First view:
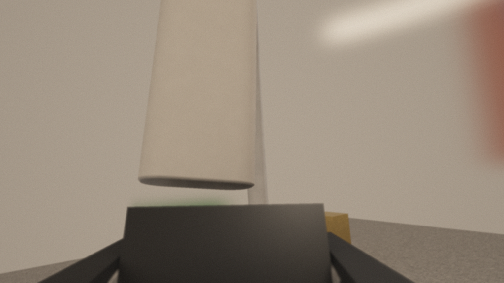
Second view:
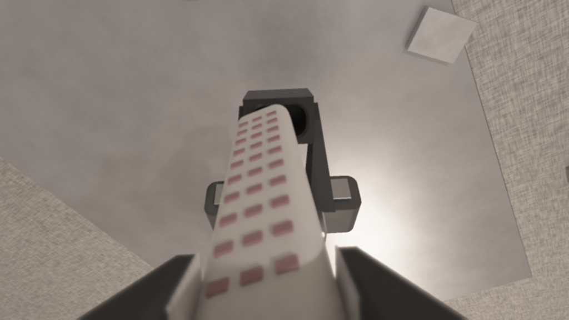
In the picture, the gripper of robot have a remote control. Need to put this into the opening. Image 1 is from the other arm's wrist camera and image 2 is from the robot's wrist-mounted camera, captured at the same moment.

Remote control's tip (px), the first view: [198, 184]
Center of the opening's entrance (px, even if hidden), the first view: [229, 214]
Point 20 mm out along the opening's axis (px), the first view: [230, 144]
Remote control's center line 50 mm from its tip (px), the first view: [208, 34]
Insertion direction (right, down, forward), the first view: [0.02, 0.93, -0.37]
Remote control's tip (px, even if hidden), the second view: [264, 124]
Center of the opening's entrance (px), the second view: [279, 122]
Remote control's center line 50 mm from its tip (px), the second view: [264, 161]
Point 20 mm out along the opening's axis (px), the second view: [279, 130]
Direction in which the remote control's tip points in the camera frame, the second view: [-0.06, -0.44, 0.90]
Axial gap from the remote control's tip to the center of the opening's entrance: 8.4 mm
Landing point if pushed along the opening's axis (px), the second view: [264, 121]
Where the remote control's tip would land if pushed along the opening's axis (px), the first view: [196, 215]
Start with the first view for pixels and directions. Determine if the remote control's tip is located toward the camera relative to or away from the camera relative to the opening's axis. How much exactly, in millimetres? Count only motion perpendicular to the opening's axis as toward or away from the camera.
Away, 1.9 mm
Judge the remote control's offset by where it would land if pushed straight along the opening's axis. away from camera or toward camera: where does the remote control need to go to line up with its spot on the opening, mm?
toward camera, 1.9 mm
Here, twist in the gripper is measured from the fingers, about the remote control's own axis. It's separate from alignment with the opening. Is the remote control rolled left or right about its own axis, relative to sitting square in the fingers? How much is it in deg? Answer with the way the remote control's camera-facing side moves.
Right, 18°
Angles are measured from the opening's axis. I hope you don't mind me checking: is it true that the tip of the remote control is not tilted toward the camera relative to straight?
Yes
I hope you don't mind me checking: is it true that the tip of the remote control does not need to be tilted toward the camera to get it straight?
No
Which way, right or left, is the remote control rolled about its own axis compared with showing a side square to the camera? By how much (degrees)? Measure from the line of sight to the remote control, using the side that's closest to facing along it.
Right, 9°
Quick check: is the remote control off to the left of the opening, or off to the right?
It's off to the left.
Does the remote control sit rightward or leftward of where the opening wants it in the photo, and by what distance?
Leftward, 8.9 mm
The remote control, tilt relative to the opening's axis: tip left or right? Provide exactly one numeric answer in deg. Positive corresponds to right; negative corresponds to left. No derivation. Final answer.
-1
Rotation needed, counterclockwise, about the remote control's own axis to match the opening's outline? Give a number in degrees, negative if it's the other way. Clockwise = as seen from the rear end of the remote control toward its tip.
-19
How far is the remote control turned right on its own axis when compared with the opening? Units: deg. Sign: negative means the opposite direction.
19
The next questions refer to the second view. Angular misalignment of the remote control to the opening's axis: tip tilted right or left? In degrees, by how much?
Left, 2°
